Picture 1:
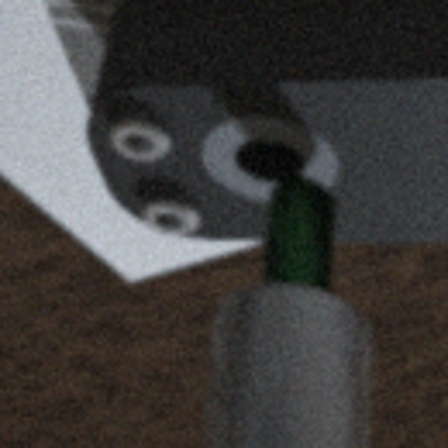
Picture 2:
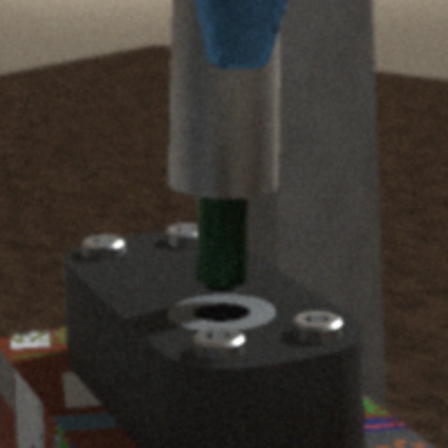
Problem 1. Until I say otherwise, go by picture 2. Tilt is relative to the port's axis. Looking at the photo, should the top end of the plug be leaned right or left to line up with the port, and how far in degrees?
Left, 3°
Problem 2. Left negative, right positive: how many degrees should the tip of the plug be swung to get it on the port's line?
3°
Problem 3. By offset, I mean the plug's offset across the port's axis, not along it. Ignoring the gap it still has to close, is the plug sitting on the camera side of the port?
No
